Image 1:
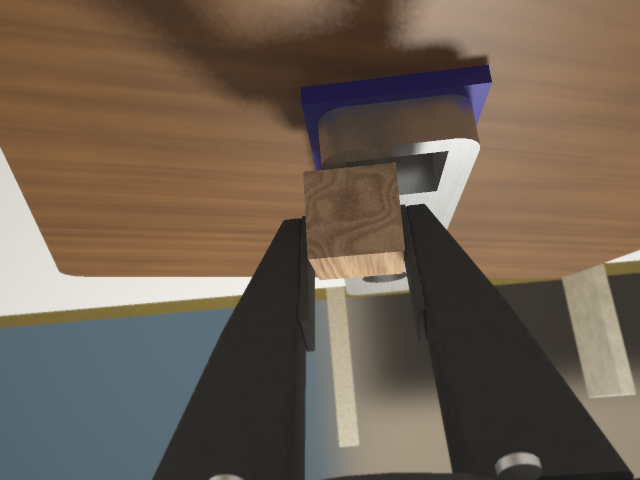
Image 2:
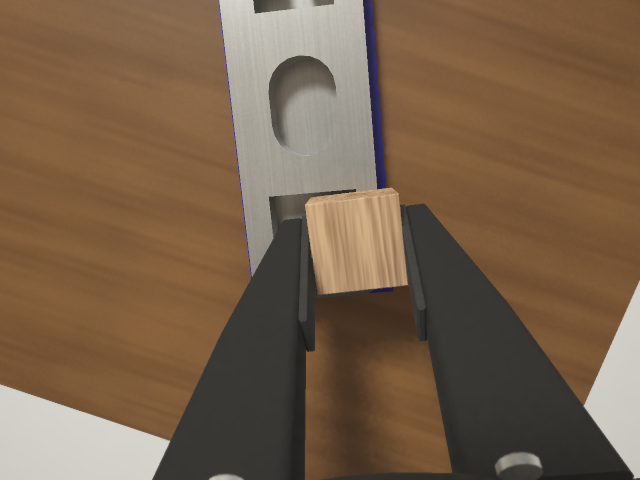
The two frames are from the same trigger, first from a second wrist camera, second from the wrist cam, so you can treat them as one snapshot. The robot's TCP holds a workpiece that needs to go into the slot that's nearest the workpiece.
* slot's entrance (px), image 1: [394, 177]
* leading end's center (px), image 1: [351, 184]
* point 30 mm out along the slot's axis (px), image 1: [410, 298]
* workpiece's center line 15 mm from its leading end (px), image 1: [356, 243]
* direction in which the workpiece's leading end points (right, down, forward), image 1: [-0.06, -0.95, 0.30]
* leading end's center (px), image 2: [355, 232]
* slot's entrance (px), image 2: [316, 236]
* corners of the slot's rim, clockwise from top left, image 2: [268, 196], [355, 189], [362, 274], [278, 281]
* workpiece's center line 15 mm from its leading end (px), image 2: [356, 241]
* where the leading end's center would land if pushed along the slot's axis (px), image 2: [355, 231]
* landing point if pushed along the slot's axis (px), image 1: [351, 182]

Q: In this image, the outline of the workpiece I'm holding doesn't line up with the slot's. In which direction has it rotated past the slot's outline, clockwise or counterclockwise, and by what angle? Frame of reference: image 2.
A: Counterclockwise, 2°.

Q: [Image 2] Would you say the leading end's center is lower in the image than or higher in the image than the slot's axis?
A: higher

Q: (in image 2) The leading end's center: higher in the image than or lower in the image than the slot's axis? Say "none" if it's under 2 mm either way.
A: none

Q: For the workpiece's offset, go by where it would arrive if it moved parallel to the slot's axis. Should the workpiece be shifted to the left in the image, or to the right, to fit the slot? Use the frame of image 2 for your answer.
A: It should be shifted to the left.

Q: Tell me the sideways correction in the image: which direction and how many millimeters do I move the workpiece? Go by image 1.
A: Right, 10.6 mm

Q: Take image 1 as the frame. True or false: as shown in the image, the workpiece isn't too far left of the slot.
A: False
